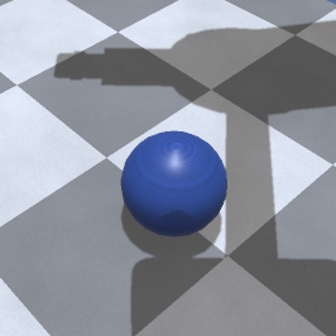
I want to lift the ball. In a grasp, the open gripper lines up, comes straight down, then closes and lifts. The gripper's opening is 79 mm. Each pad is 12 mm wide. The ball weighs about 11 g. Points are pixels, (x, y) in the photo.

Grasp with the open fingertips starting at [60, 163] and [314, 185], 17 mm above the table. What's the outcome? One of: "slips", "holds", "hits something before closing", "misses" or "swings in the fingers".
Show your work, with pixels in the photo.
Way in: clear.
The fingers overlap it by 16 mm from their tips.
Width at the pads: 31 mm
Once gripped, the pads press on it about 10° from head-on.
Weight: about 11 g
Center of mass: [173, 183], 4 mm horizontally from the middle of where it's gripped
The pads can hold that.
Answer: holds
